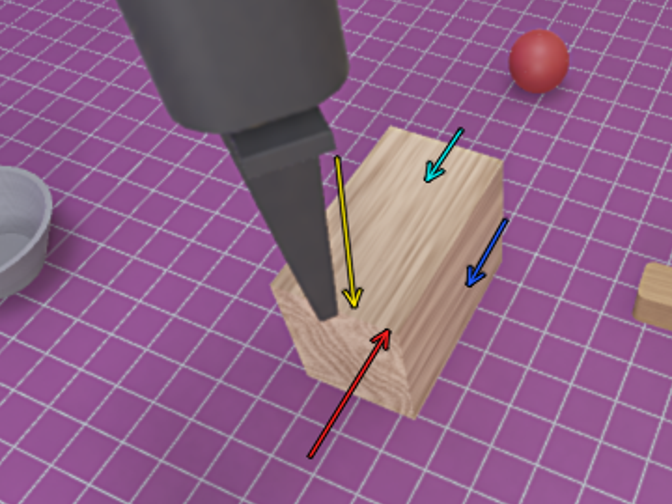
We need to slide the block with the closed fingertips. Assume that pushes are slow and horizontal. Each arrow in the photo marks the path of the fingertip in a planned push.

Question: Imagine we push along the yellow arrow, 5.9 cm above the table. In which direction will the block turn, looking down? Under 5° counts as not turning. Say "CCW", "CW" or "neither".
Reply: CCW
